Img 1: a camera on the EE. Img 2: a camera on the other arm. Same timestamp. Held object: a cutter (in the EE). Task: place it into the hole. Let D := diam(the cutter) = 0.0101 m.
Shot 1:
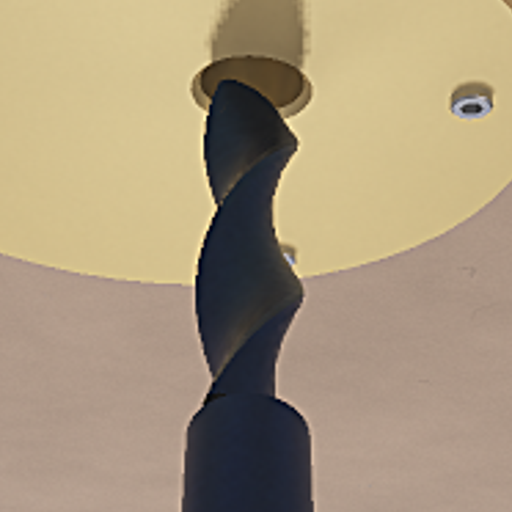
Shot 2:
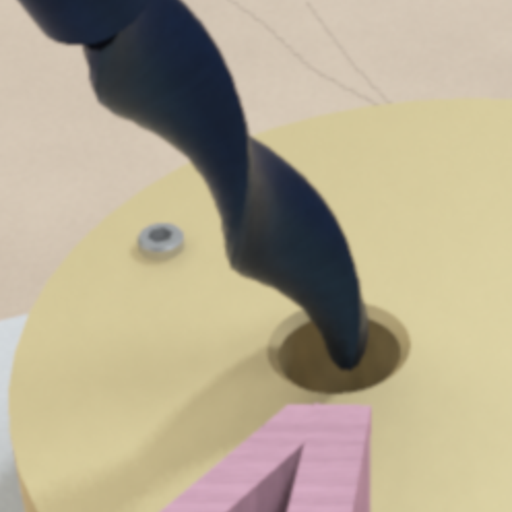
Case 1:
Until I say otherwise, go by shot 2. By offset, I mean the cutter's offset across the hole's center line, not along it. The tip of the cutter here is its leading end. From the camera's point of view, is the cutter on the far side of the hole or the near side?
The far side

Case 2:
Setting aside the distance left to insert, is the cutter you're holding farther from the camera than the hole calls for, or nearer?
Farther

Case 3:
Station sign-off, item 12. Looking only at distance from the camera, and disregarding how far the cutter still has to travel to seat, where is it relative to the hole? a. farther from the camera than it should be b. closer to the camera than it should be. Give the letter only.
a

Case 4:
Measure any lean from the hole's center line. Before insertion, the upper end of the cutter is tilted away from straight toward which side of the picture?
Left

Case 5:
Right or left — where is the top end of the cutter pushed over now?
It is pushed over to the left.

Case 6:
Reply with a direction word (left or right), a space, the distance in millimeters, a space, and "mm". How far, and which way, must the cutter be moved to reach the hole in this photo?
left 0.7 mm

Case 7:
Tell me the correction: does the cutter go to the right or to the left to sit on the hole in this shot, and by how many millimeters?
To the left, 0.7 millimeters

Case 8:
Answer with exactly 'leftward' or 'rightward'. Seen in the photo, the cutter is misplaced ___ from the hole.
rightward

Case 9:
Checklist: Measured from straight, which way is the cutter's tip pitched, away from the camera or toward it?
The tip is pitched 18° away from the camera.

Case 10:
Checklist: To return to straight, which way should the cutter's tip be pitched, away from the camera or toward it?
The tip should be pitched 18° toward the camera.

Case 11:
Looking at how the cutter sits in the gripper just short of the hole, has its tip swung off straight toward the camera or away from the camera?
Its tip has swung 18° away from the camera.
